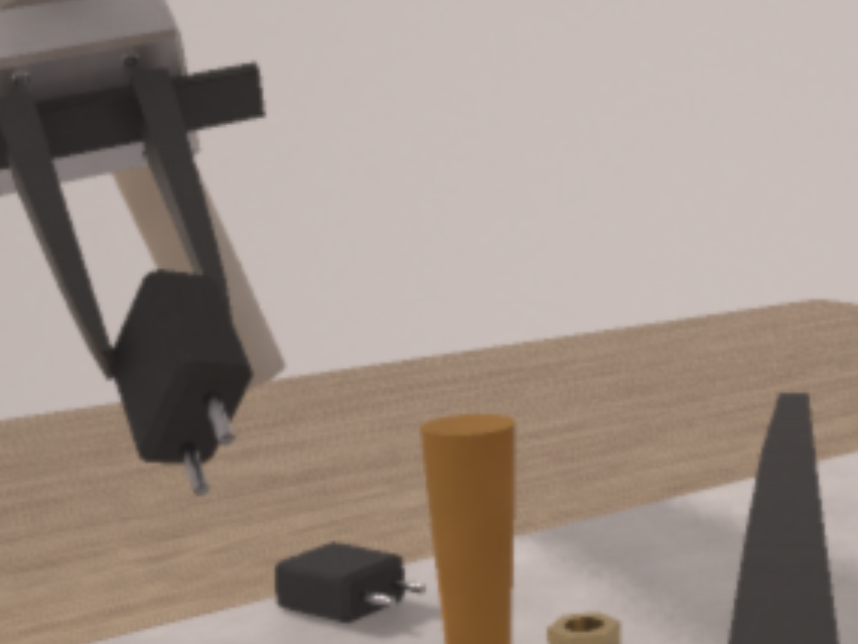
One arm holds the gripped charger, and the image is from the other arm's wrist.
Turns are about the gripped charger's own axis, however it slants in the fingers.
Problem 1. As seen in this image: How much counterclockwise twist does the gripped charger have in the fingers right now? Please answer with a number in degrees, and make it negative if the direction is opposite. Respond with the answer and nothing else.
-28
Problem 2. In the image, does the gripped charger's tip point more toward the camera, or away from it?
Toward
